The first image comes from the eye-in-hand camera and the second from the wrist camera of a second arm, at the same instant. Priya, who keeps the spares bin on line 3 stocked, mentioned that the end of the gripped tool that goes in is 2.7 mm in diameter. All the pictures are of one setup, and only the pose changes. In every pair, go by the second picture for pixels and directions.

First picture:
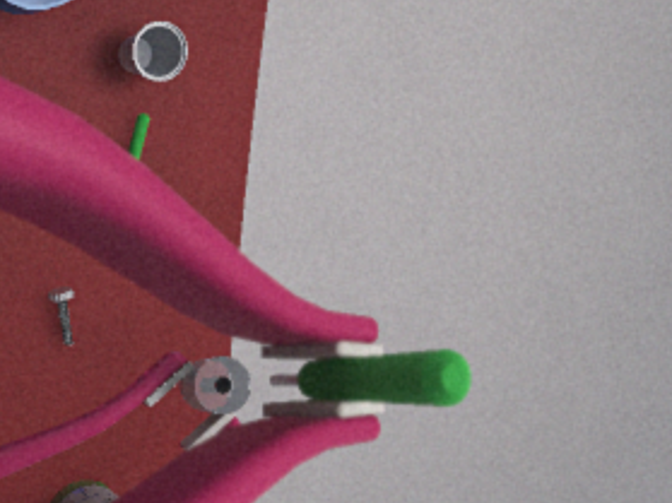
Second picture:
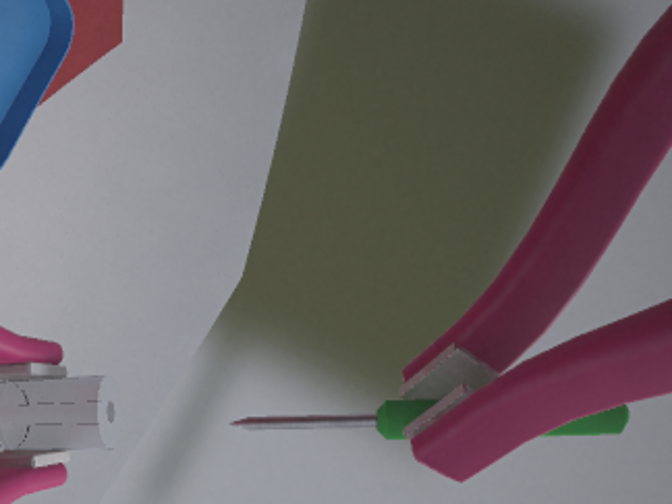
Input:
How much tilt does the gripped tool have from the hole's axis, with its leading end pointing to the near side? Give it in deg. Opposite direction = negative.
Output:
0.0

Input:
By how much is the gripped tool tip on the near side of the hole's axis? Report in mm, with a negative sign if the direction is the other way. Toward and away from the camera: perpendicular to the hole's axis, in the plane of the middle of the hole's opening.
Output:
-5

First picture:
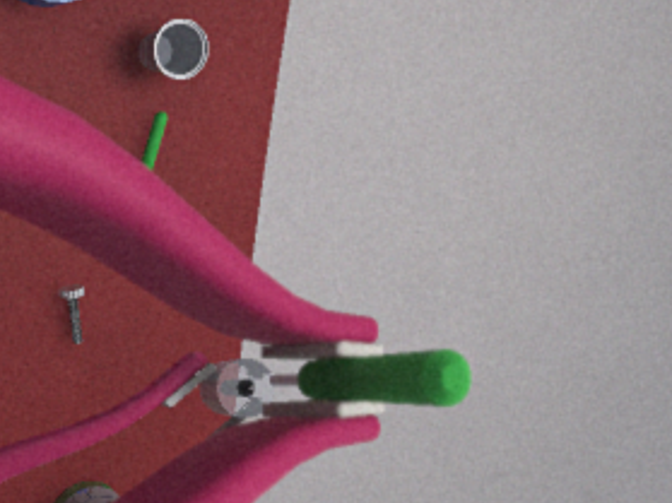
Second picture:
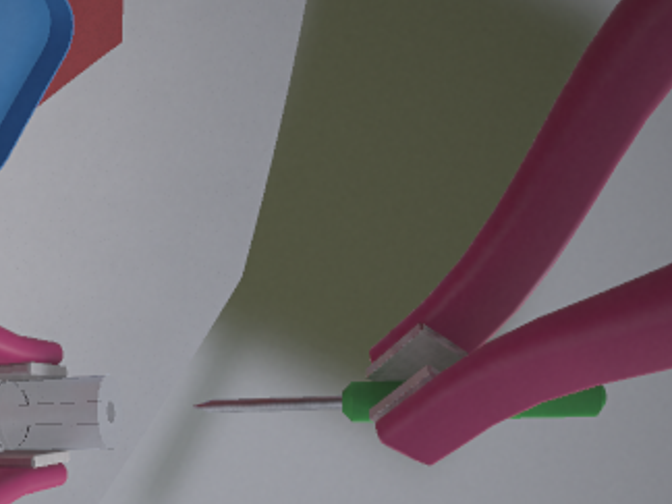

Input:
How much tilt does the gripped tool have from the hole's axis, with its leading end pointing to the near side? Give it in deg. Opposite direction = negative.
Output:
0.0

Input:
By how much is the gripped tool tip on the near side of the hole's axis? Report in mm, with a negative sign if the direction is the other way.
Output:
-2

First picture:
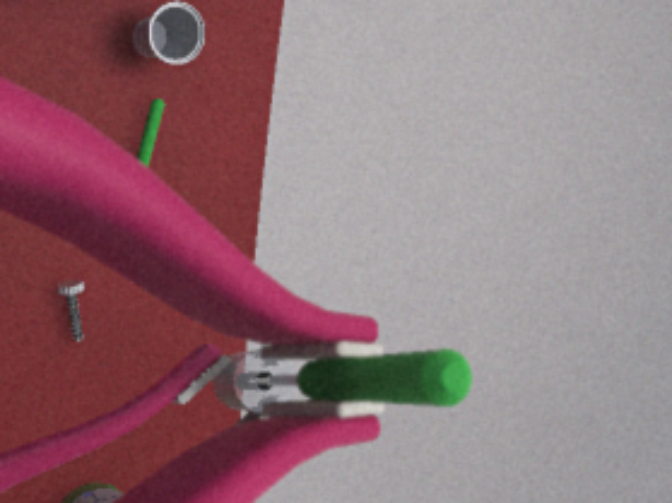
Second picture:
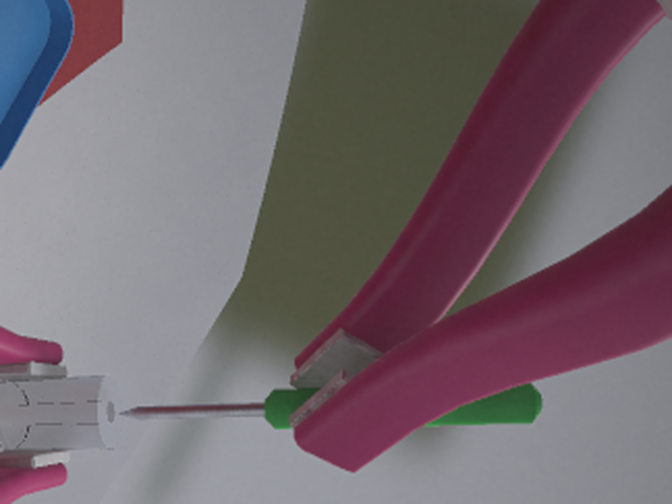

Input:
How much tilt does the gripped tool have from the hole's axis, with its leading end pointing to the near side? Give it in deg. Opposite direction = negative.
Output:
0.1

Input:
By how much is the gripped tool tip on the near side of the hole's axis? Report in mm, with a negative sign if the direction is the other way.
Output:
-1
